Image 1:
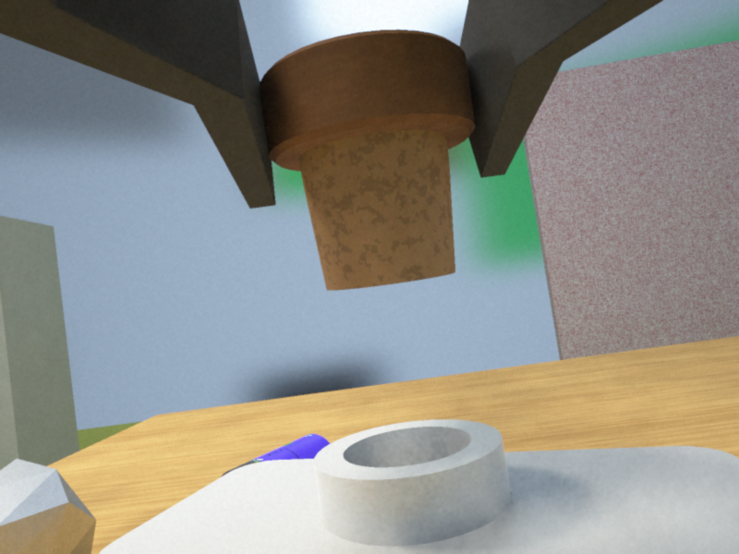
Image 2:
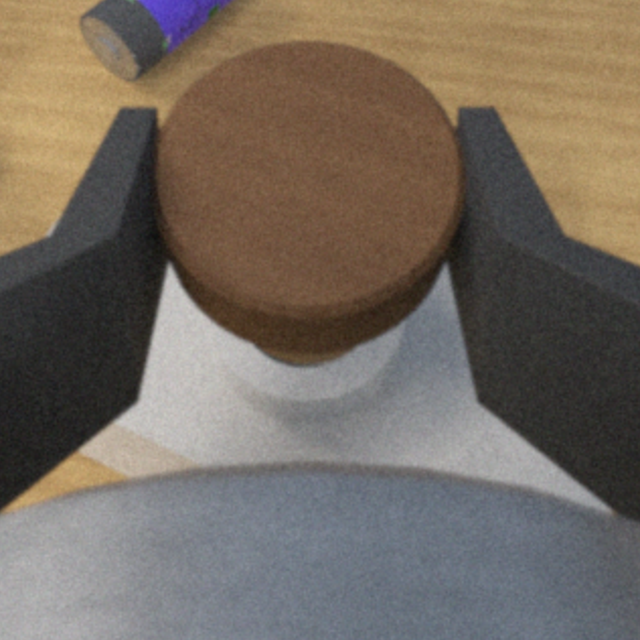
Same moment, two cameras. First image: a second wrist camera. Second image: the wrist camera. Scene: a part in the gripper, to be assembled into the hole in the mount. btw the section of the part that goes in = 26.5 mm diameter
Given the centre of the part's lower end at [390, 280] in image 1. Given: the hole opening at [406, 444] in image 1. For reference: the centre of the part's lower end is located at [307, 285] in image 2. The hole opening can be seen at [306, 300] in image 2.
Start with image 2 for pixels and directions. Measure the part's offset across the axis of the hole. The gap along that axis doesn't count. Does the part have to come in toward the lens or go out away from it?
out
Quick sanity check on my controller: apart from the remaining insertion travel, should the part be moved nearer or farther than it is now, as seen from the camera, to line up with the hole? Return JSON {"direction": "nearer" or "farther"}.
{"direction": "farther"}
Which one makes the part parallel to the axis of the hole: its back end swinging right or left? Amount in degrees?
0°
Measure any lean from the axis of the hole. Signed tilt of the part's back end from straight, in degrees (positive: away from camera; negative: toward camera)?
-5°
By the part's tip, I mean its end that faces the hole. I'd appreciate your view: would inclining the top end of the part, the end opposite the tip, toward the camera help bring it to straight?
No
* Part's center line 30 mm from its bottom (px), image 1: [367, 117]
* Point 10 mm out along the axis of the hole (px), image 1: [399, 396]
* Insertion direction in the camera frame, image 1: [0.15, 0.99, -0.05]
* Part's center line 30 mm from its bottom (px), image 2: [307, 191]
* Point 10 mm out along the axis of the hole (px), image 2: [306, 275]
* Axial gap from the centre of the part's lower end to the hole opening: 33.7 mm
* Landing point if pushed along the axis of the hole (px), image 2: [307, 372]
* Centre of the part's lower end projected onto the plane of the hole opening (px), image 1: [418, 465]
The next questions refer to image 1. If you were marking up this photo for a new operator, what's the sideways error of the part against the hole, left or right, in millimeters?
Right, 1.6 mm
